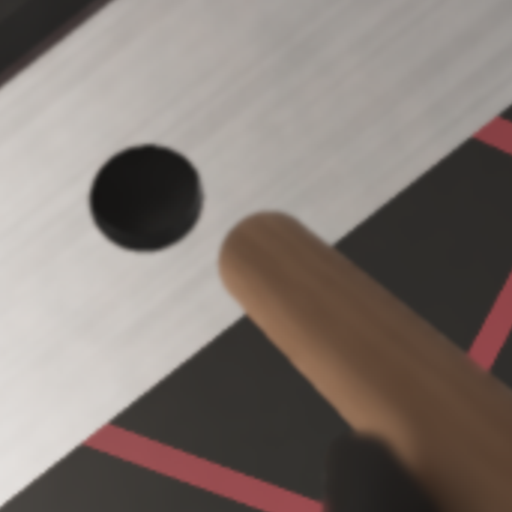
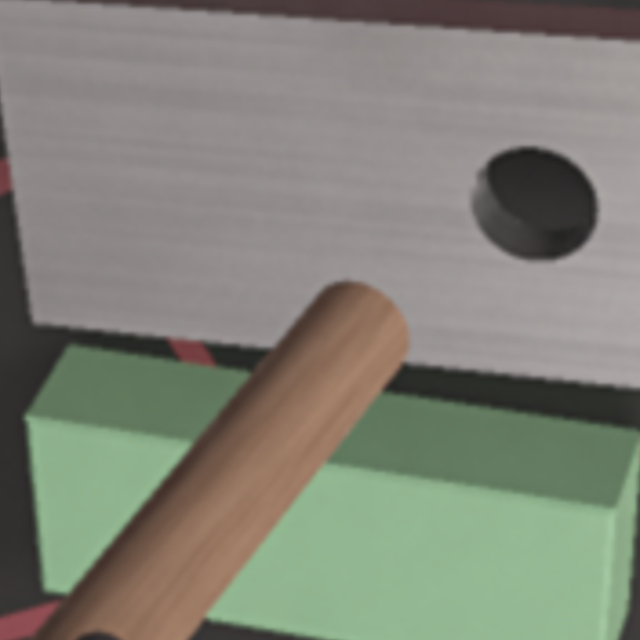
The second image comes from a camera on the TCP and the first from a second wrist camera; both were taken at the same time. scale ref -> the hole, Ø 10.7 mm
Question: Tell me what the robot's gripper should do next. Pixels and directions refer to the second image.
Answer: Tilt the grasped part's tail end 9° right and 4° toward the camera, pivoting on its leading end. Shift the grasped part 8.4 mm right. Then guide it straight in.

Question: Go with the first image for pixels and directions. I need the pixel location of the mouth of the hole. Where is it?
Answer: (146, 198)

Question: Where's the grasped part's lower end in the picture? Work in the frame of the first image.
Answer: (267, 259)

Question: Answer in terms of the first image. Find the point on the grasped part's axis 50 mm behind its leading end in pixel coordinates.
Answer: (493, 469)

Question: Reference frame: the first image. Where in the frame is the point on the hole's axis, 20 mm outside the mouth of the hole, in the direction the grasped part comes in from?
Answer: (164, 277)

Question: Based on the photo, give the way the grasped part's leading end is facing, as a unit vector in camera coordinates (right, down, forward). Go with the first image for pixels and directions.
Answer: [-0.35, -0.15, 0.93]

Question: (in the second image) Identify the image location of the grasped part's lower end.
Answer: (360, 328)

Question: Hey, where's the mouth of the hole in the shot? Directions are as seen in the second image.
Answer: (534, 205)

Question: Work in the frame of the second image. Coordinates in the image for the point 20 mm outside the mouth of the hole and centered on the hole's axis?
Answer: (475, 340)

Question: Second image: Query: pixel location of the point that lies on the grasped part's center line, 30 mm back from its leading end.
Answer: (173, 559)

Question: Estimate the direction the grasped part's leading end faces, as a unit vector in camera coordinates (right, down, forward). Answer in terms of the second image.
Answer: [0.47, -0.63, 0.62]

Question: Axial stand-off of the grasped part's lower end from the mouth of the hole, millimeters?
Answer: 24.1 mm

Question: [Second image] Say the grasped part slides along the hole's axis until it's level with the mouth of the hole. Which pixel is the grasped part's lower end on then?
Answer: (439, 166)

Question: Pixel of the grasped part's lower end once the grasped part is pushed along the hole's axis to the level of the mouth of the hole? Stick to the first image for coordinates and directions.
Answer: (232, 168)
